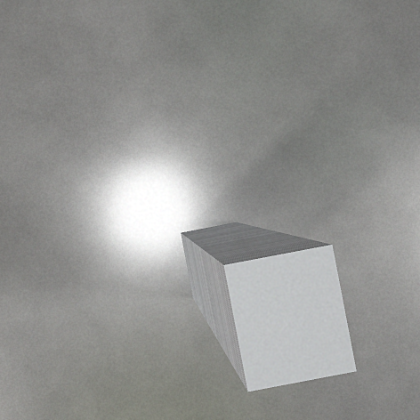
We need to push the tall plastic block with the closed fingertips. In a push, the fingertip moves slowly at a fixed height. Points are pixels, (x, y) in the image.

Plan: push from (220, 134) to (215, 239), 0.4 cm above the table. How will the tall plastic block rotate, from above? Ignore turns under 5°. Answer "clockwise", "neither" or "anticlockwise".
neither
